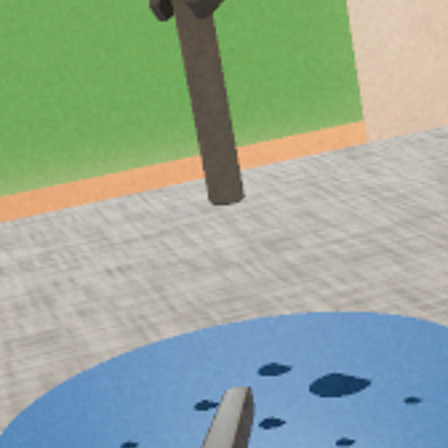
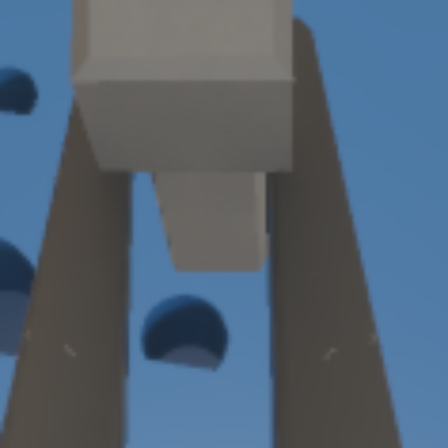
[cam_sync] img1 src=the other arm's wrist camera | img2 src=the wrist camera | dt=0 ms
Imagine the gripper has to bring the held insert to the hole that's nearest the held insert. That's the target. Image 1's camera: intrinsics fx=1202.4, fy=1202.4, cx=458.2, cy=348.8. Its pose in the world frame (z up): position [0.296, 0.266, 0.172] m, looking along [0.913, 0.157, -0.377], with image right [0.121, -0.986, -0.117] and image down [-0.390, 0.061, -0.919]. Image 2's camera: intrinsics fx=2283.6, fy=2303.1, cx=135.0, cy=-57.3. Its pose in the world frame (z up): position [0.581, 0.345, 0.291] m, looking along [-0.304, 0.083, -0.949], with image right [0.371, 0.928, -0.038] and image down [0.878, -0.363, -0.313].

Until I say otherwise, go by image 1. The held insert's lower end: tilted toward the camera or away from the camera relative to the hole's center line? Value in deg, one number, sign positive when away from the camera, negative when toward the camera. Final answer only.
1
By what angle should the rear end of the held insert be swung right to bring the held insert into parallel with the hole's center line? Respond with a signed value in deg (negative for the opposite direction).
-1
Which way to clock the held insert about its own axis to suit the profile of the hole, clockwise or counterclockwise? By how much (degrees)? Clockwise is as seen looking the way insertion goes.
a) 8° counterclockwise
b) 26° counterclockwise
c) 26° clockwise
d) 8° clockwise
d
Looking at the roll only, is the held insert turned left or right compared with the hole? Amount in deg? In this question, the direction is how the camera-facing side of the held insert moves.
right, 8°
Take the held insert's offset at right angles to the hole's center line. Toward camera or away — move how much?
1 mm toward the camera.
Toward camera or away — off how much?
1 mm away from the camera.
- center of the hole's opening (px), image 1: (275, 368)
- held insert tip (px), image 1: (227, 201)
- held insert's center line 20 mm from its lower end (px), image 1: (211, 112)
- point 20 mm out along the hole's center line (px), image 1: (260, 289)
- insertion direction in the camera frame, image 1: [0.12, 0.92, 0.38]
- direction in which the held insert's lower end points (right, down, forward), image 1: [0.10, 0.92, 0.39]
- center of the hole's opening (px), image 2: (184, 338)
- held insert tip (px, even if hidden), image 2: (218, 245)
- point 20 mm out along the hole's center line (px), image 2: (180, 304)
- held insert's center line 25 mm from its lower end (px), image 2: (209, 177)
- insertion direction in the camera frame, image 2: [0.04, 0.31, 0.95]
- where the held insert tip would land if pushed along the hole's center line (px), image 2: (220, 325)
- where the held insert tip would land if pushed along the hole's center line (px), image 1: (260, 369)
